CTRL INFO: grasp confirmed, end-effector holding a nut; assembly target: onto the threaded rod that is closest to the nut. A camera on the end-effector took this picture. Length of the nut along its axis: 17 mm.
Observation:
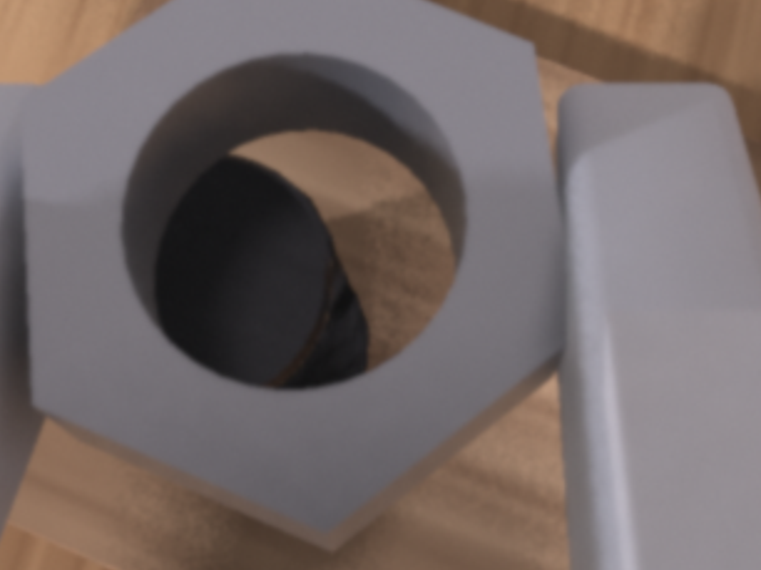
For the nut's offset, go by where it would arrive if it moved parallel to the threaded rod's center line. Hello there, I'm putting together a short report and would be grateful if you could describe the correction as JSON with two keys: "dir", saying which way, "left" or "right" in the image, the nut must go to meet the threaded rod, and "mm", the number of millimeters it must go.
{"dir": "left", "mm": 8}

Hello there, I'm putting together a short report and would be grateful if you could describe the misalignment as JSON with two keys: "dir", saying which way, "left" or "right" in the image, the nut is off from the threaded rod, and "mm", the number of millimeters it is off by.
{"dir": "right", "mm": 8}

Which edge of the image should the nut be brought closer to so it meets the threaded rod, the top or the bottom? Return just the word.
top

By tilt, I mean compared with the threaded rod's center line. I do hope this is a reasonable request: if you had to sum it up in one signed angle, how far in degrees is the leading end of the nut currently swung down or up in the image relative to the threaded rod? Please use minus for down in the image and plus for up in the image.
-2°

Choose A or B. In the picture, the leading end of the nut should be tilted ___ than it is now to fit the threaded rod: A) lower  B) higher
B

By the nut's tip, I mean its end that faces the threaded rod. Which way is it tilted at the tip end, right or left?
left
